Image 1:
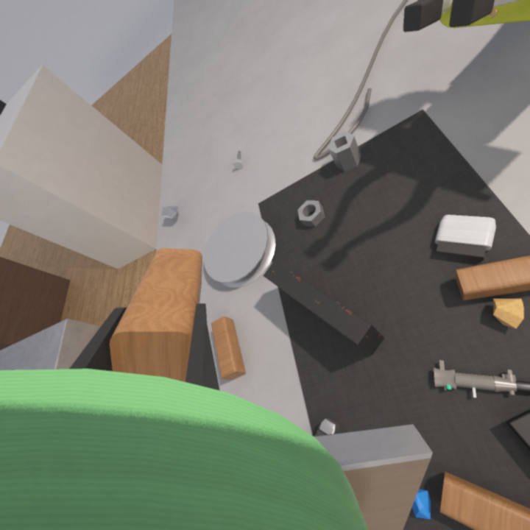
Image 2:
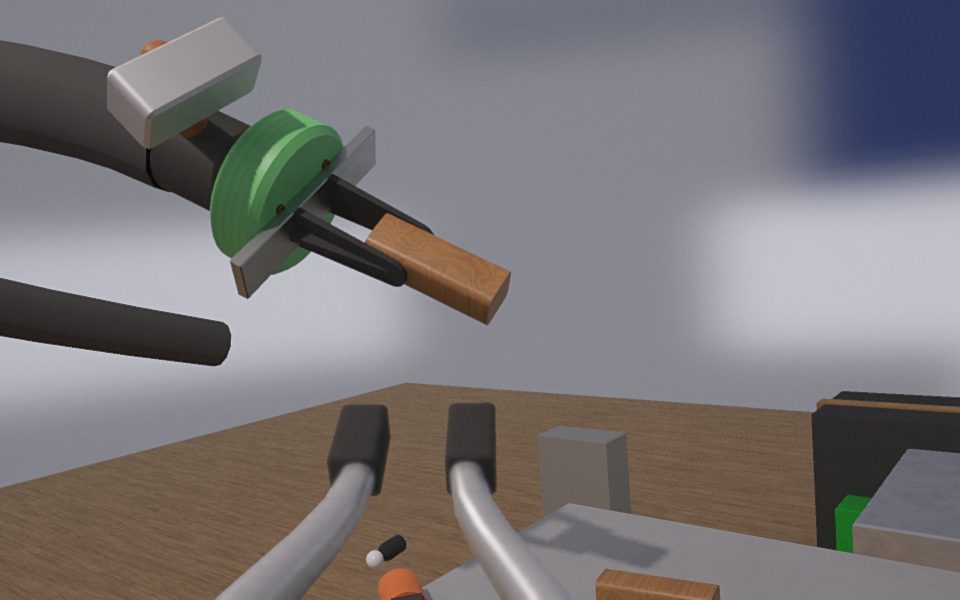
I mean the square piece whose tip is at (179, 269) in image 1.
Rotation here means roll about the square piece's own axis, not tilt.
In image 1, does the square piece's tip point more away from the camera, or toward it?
away
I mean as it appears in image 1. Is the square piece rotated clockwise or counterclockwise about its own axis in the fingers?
clockwise
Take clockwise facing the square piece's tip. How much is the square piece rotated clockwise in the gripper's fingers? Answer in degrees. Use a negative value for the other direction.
-5
